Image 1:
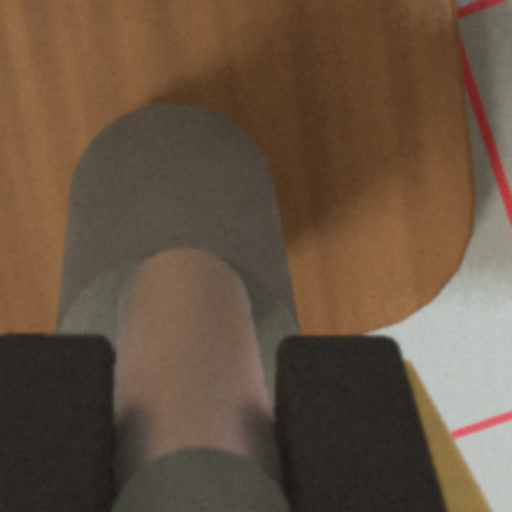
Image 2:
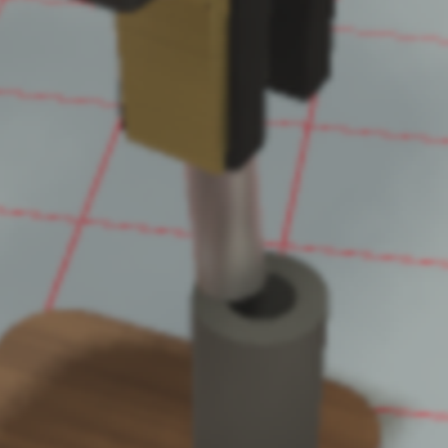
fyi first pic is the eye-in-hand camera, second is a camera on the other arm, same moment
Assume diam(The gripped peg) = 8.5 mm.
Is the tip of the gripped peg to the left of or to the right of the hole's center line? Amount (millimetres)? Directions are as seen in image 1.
right, 0.5 mm

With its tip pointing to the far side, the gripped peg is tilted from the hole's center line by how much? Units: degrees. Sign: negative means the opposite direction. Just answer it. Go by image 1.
6

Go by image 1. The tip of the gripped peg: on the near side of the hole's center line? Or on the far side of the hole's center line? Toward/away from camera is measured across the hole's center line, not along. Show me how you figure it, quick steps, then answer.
Image 1: tip at (183, 312), hole at (178, 371)
Image 2: tip at (231, 277), hole at (260, 295)
Let g be the gap along the axis, d the offset away from image 1's camera, and s the offset to the right in image 1
s ≈ 0.5 mm
In image 1 it looks -3.7 mm out along the axis: 0.37 g + 0.93 d = -3.7
In image 2 it looks 2.0 mm out along the axis: 0.74 g - 0.29 d + 0.61 s = 2.0
Solving: g = 0.6 mm, d = -4.2 mm
So: near side

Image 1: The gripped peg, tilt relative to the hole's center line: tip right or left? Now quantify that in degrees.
0°
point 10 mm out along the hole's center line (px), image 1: (180, 433)
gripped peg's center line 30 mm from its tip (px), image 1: (195, 461)
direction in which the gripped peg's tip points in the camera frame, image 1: [0.01, -0.33, 0.94]
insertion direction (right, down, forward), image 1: [0.01, -0.42, 0.91]
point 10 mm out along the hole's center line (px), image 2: (263, 231)
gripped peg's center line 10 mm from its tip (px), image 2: (224, 210)
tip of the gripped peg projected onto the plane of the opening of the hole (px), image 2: (231, 281)
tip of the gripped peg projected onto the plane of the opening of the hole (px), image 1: (183, 309)

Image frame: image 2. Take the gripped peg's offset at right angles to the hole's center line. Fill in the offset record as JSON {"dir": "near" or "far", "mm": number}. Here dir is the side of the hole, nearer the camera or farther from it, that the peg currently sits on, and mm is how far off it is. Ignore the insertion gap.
{"dir": "far", "mm": 2.4}

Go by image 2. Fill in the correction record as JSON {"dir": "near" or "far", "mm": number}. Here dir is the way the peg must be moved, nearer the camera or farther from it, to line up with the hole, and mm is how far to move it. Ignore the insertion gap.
{"dir": "near", "mm": 2.4}
